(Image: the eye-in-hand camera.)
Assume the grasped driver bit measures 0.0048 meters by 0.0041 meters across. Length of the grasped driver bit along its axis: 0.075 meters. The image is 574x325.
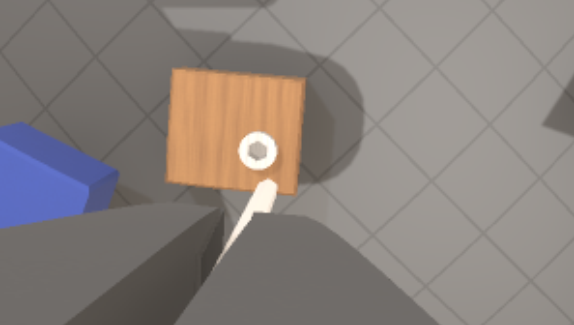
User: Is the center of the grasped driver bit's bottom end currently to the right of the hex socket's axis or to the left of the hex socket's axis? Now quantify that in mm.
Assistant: 4.7 mm right
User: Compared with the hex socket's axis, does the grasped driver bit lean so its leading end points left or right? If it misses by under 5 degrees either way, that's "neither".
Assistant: neither
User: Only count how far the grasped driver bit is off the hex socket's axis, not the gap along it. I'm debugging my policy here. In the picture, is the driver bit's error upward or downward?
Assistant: Downward
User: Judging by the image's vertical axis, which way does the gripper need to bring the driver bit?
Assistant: Up
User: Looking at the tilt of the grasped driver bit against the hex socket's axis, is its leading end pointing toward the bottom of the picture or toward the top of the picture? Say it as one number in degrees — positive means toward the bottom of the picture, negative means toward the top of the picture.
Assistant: 1
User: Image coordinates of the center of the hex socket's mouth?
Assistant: [257, 151]
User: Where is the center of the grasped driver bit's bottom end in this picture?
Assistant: [267, 188]
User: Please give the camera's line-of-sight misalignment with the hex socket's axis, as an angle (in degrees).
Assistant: 12
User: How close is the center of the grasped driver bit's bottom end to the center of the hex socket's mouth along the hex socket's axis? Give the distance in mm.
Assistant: Unclear from nearly end-on: about 13 to 31 mm. A side view would help.
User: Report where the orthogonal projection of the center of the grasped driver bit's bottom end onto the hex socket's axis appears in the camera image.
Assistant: [247, 168]
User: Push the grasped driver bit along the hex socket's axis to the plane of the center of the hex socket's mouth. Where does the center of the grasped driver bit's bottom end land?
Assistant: [275, 168]
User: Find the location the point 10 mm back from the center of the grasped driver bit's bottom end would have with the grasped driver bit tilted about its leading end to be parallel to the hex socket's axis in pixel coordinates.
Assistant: [263, 199]
